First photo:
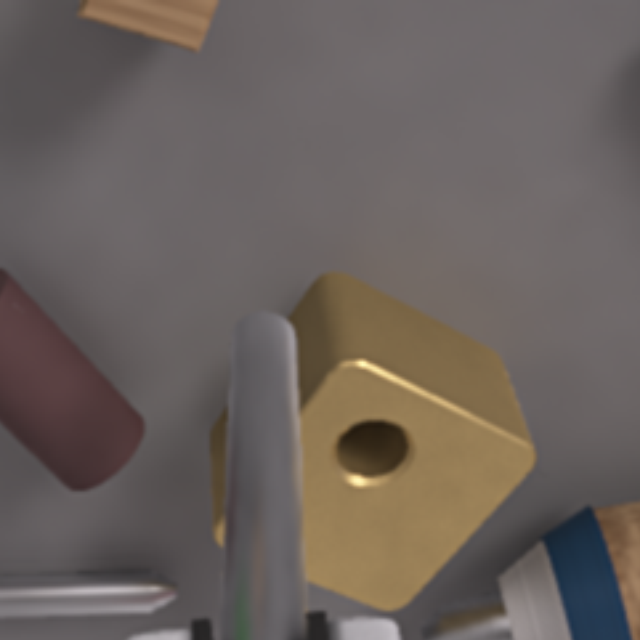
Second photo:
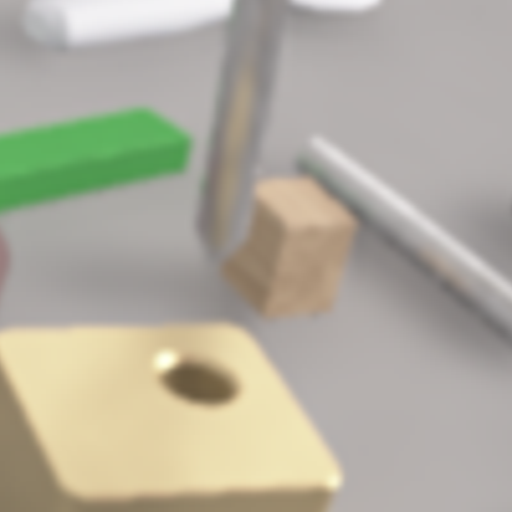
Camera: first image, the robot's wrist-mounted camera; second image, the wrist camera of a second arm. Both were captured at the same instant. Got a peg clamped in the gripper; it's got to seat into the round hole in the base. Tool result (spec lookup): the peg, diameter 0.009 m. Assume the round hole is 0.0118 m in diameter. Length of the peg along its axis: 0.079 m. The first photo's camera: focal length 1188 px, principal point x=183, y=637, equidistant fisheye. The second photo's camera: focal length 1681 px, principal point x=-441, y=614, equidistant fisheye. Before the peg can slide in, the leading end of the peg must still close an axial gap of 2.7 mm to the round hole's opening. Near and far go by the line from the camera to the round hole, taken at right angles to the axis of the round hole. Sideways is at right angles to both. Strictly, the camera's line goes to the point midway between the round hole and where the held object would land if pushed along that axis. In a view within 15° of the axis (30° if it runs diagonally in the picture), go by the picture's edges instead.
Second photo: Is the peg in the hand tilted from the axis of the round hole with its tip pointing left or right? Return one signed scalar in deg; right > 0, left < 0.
+2
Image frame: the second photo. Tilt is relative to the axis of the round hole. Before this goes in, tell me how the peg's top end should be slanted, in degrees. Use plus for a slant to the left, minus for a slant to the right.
-2°
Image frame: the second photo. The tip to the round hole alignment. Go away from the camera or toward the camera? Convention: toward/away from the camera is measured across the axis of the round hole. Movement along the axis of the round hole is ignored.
Toward
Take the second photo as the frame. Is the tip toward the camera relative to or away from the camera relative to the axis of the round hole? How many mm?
Away, 32.6 mm
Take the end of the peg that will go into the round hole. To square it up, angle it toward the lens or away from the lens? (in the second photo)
Away from the lens
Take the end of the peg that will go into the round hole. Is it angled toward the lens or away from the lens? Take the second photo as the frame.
Toward the lens
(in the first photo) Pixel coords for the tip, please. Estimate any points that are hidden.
x=262, y=319
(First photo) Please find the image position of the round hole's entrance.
x=372, y=453
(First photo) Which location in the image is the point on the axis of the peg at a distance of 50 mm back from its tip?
x=264, y=553
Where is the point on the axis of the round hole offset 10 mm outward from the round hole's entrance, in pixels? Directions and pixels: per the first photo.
x=380, y=494
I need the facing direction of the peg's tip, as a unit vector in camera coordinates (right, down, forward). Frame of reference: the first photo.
[0.05, -0.72, 0.69]
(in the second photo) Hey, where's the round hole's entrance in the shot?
x=198, y=379
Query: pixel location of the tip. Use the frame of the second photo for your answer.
x=214, y=258
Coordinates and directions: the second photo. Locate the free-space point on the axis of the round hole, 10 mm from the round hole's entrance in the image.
x=212, y=322
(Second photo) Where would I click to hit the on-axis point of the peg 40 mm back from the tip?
x=256, y=29
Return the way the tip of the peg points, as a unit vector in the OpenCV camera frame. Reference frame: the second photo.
[0.02, 0.77, 0.64]
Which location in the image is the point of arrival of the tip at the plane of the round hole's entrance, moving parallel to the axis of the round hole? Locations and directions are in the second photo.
x=211, y=273
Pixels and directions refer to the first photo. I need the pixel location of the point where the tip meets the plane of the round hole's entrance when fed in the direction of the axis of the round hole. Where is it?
x=261, y=309
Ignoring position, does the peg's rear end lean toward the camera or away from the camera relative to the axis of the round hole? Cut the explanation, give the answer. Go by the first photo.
Toward
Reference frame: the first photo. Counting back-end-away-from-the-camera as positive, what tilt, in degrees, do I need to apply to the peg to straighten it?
2 degrees
